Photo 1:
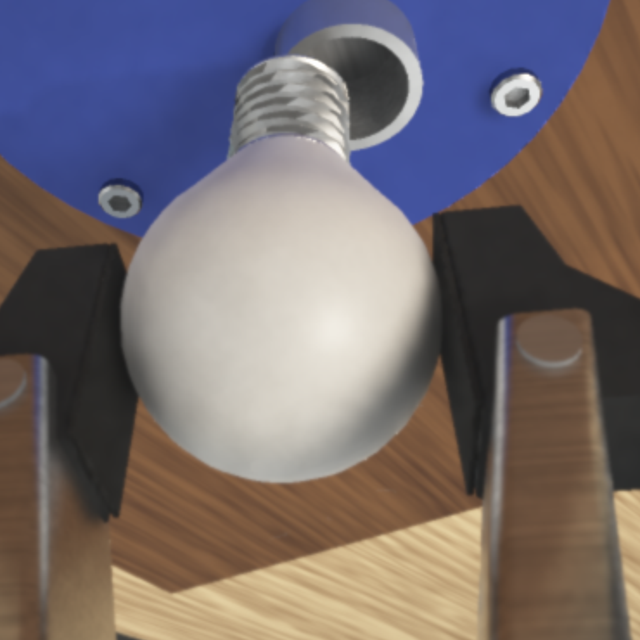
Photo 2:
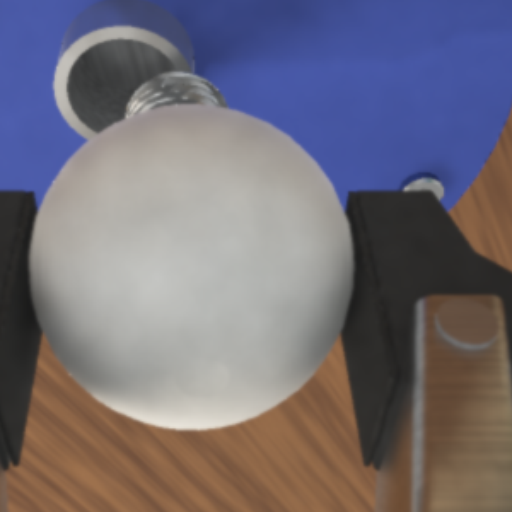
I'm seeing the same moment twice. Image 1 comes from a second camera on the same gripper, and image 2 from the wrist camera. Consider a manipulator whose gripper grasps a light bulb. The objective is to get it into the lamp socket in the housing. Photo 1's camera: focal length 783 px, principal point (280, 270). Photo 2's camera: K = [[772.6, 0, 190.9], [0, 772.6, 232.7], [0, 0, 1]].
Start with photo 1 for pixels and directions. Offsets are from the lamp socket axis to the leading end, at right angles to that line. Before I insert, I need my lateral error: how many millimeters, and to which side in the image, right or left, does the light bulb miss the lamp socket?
6.9 mm, left
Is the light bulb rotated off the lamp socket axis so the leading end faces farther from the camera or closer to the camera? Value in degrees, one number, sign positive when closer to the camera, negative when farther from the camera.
7
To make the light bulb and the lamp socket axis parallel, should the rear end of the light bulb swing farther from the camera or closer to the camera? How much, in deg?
closer, 7°
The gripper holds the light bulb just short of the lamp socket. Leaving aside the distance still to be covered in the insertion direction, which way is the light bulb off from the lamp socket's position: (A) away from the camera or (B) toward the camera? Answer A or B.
B
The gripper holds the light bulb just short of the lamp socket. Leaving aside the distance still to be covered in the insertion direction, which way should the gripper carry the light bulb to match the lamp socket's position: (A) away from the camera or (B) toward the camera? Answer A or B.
A
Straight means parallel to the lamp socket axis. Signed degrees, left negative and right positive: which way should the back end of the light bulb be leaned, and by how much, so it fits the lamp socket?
+2°
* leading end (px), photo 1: (291, 97)
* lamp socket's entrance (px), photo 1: (347, 91)
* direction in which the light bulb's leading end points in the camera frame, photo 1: [0.04, -0.80, 0.59]
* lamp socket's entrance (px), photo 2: (124, 92)
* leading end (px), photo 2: (177, 118)
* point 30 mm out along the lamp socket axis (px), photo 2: (111, 243)
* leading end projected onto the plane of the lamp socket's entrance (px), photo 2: (176, 105)
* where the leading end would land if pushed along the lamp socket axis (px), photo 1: (291, 82)
